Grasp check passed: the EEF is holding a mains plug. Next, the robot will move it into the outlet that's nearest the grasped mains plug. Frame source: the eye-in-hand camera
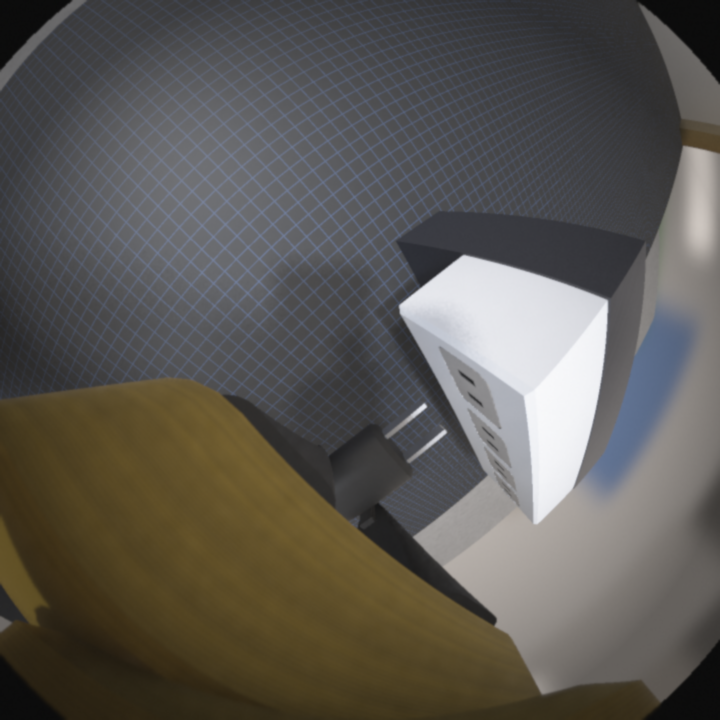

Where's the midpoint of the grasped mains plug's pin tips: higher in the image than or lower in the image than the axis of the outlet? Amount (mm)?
1.7 mm higher
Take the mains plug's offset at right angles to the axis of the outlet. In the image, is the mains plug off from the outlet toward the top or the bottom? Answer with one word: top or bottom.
top
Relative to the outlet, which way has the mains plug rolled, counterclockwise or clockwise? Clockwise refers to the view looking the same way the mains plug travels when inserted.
counterclockwise
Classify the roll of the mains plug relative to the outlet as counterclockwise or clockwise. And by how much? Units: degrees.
28° counterclockwise
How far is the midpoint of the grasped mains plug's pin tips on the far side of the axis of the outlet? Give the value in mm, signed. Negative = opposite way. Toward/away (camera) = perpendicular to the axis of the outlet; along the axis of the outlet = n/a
5.5
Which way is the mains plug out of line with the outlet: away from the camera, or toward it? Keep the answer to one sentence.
It is out of line away from the camera.
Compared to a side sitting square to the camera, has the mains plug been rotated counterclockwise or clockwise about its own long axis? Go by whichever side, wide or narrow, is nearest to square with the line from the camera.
clockwise
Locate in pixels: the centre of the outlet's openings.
(471, 389)
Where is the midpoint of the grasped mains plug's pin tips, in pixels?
(433, 415)
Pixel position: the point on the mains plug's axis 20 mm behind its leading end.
(390, 450)
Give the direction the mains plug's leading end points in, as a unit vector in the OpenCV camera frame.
[0.77, -0.64, -0.02]
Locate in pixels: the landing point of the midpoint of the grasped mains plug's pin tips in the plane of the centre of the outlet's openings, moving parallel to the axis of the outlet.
(465, 388)
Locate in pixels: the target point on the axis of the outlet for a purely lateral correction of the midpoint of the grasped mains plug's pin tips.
(438, 418)
